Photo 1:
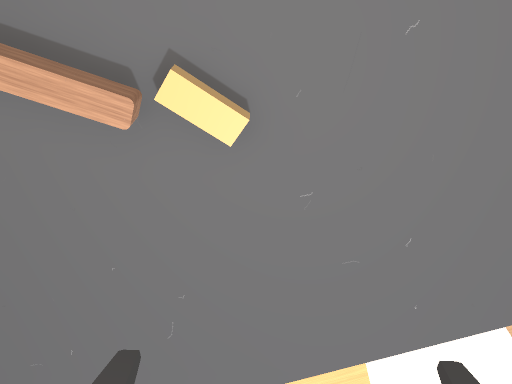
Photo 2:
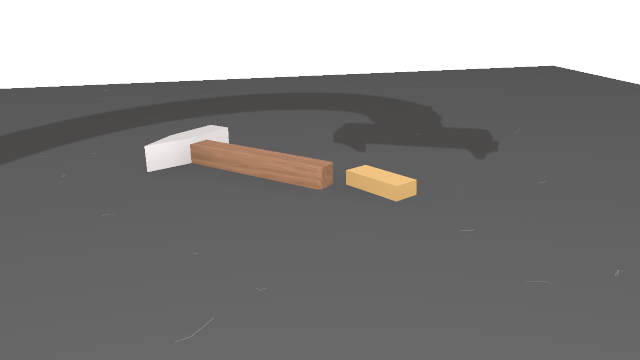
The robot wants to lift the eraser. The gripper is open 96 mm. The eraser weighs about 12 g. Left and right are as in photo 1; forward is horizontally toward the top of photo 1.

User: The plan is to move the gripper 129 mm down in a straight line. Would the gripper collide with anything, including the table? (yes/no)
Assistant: no
